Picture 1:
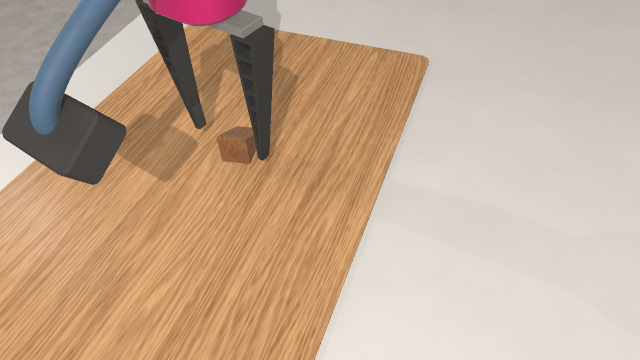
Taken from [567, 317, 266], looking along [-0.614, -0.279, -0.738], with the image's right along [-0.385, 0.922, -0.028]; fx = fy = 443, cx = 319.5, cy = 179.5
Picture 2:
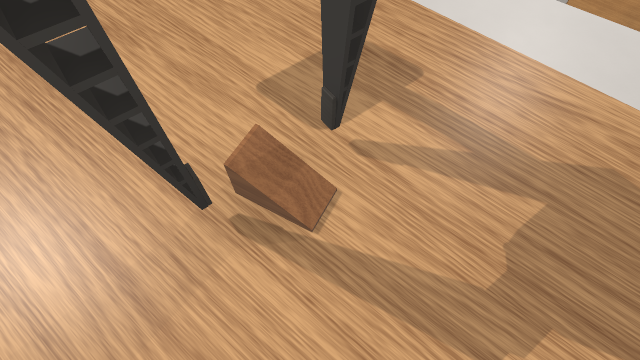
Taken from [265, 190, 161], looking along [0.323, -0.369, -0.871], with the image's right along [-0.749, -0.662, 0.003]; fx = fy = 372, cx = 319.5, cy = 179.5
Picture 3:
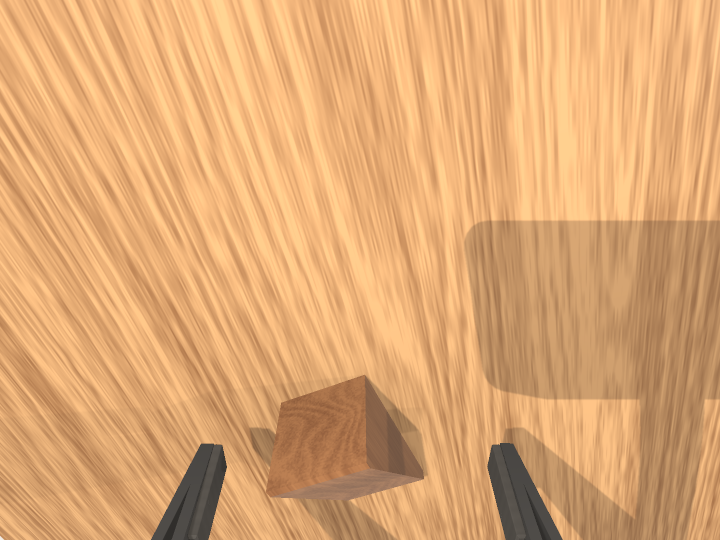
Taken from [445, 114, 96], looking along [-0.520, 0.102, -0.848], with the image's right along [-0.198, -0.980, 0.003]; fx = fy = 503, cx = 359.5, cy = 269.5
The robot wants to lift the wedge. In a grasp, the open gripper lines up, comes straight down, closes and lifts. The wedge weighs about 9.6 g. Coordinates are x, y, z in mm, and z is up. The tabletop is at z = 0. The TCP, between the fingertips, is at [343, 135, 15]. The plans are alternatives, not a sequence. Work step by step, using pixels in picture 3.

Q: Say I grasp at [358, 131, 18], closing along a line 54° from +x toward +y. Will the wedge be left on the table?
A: Open fingertips: [223, 380] and [486, 461]
Their height above the table: 18 mm
Way in: clear.
The fingers overlap it by 9 mm from their tips.
They meet a corner or a slope.
That's too steep for friction to hold.
Answer: Yes.

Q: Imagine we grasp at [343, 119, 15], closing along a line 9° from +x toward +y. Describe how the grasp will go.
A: Open fingertips: [376, 355] and [454, 523]
Their height above the table: 15 mm
Way in: clear.
Between the pads: nothing. They close 3 mm to the side of it.
Answer: The fingers miss it, and close on air.
